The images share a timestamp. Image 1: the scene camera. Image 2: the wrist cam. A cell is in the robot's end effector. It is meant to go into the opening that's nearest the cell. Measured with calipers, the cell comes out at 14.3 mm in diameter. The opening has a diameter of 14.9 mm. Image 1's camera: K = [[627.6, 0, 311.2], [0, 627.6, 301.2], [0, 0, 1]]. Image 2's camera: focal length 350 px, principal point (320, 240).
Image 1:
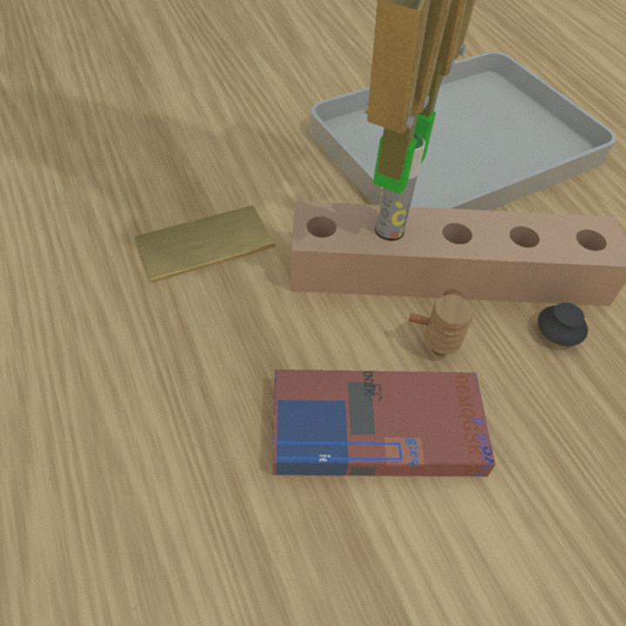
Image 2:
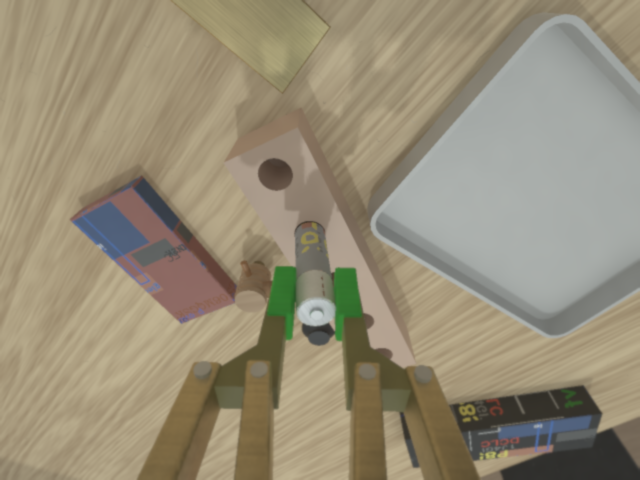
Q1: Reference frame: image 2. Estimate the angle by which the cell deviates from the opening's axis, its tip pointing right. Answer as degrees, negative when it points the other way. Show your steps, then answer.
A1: Tip at (310, 234)
50 mm back along its center line: (316, 312)
If it were straight, that would be at (306, 314)
The difference has a component of 10.2 px right
At about 2.83 px/mm, that's 10.2 / 2.83 = 3.6 mm
Its rear end leans asin(3.6 / 50) = 4° that way, so its tip points left
Answer: -4
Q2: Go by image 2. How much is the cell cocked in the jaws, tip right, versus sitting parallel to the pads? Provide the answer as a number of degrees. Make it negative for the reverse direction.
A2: -4
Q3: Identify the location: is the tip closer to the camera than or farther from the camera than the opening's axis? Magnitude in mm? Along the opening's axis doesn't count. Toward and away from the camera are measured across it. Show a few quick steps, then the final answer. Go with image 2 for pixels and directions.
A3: Image 2: tip at (310, 234), opening at (310, 234)
Image 1: tip at (389, 229), opening at (389, 230)
Let g be the gap along the axis, d the offset away from image 2's camera, and s the offset to the right in image 2
s ≈ 0.0 mm
In image 2 it looks 0.3 mm out along the axis: 0.56 g + 0.83 d = 0.3
In image 1 it looks 0.5 mm out along the axis: 0.72 g - 0.2 d + 0.66 s = 0.5
Solving: g = 0.7 mm, d = -0.1 mm
Answer: closer, 0.1 mm
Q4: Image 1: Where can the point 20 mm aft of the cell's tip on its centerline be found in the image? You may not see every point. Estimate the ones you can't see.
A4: (396, 196)
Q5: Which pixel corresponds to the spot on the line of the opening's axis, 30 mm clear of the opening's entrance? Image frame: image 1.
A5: (399, 182)
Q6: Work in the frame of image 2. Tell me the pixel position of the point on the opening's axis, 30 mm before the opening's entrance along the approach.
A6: (307, 275)
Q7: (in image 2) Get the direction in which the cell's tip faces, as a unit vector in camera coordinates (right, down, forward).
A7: [-0.07, -0.56, 0.82]
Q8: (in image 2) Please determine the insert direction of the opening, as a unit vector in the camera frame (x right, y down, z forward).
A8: [0.00, -0.57, 0.82]
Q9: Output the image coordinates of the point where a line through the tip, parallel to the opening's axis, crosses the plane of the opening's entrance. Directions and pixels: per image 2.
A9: (310, 234)
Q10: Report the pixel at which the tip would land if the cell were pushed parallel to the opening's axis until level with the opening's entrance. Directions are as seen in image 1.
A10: (389, 230)
